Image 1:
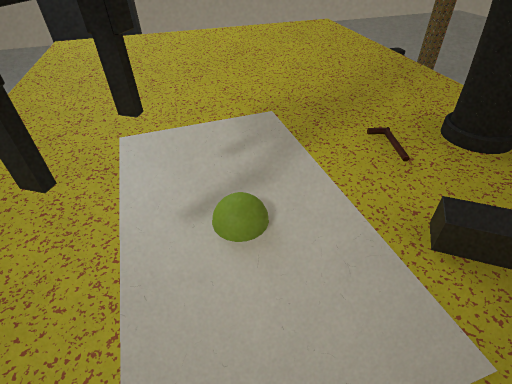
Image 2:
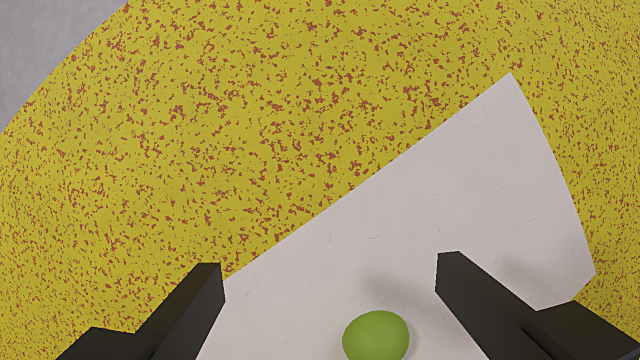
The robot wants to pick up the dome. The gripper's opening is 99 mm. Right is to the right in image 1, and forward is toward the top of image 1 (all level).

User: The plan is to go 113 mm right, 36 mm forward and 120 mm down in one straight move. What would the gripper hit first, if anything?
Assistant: The table
